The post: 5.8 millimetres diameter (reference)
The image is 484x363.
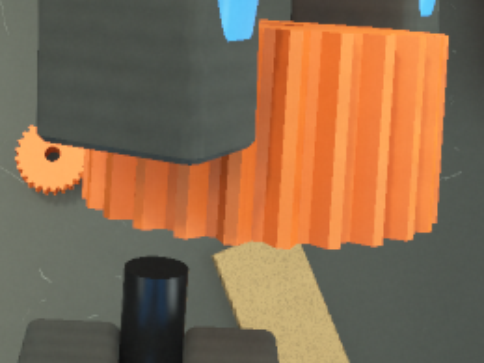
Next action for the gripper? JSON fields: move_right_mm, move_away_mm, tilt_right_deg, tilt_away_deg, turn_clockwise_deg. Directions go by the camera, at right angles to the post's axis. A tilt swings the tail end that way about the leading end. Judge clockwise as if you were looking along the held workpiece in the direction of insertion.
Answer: {"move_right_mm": -8.4, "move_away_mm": 4.6, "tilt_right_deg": 0, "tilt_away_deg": -4, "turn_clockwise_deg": 0}
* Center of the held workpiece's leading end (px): (258, 202)
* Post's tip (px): (156, 267)
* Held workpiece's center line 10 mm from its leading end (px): (265, 83)
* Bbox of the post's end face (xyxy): [124, 256, 188, 279]
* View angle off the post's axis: 69.9 degrees
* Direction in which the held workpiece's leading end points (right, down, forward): [-0.06, 1.00, 0.01]
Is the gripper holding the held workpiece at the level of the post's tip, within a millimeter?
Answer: No
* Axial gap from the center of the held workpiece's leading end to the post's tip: 8 mm
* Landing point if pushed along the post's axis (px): (251, 293)
